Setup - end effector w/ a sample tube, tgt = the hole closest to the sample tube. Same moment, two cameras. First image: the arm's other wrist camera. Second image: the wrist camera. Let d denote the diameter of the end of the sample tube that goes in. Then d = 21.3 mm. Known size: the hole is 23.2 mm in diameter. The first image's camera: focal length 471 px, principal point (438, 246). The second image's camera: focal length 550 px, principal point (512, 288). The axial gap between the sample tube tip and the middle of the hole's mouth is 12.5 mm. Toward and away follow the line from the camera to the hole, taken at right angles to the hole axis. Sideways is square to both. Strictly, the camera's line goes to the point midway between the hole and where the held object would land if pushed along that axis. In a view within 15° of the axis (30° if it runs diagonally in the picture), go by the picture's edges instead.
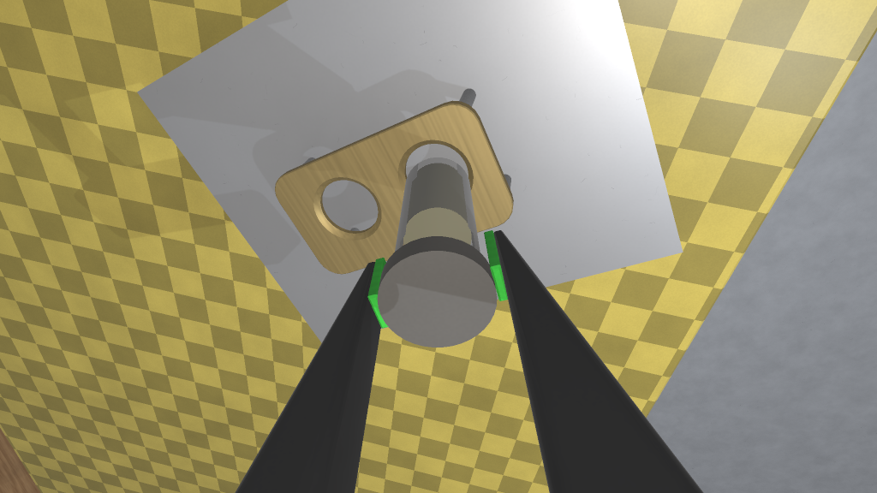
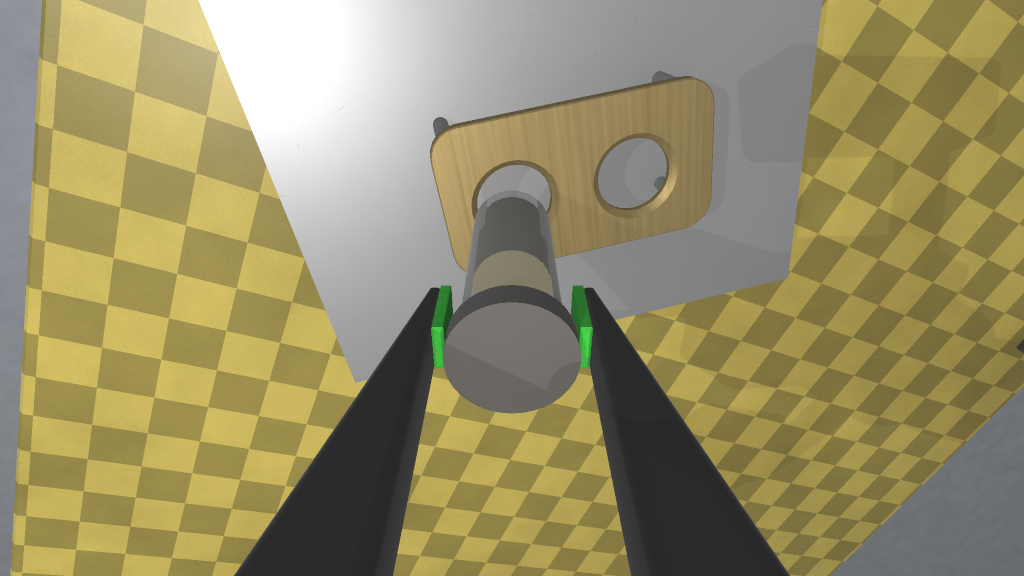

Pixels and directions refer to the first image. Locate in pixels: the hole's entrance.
(435, 177)

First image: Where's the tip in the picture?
(437, 187)

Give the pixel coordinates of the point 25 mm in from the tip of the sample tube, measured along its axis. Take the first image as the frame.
(437, 221)

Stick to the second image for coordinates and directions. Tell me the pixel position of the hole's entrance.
(516, 204)

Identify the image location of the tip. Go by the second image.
(511, 224)

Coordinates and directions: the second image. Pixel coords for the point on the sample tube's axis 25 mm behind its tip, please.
(511, 265)

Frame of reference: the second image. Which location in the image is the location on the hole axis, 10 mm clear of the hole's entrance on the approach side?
(522, 216)

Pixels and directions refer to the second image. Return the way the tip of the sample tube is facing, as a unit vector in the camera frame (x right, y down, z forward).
[0.00, -0.50, 0.87]

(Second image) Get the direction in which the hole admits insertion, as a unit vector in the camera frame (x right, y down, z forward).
[-0.18, -0.50, 0.85]

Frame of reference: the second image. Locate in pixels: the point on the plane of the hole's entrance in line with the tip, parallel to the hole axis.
(504, 208)

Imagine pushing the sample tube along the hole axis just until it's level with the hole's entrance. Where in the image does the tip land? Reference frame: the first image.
(444, 172)

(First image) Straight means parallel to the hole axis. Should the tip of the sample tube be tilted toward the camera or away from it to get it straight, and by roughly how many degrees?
Toward the camera, 6°

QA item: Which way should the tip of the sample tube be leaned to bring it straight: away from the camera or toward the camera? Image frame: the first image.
The tip should be leaned 6° toward the camera.

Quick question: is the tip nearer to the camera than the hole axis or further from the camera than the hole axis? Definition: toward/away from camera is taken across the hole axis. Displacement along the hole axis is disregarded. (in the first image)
Nearer

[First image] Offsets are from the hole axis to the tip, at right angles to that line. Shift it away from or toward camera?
Away

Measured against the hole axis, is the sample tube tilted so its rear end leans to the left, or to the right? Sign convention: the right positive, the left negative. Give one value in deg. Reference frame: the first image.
8

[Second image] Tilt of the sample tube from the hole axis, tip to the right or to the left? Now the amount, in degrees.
9 deg right
